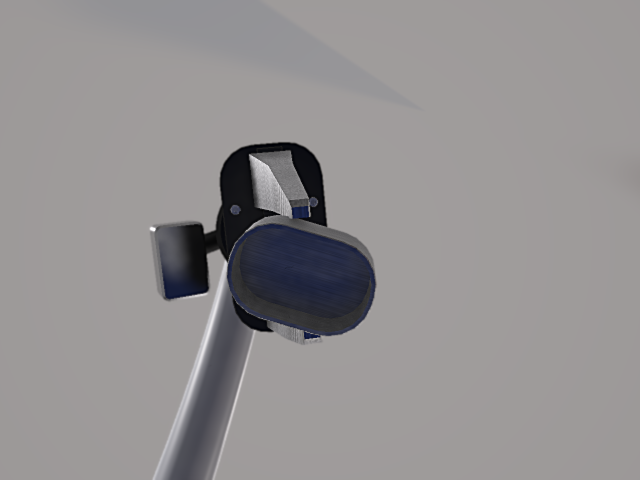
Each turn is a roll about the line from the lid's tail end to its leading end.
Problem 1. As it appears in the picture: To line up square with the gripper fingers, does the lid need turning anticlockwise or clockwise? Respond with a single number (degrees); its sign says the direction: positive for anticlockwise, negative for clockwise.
22

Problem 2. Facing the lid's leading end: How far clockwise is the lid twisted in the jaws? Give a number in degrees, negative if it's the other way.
22

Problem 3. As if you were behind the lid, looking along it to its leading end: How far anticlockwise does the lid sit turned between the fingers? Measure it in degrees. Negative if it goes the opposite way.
22

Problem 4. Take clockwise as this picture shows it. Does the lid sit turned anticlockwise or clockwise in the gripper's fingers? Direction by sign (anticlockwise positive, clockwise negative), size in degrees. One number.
-22

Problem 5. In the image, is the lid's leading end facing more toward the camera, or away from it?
toward
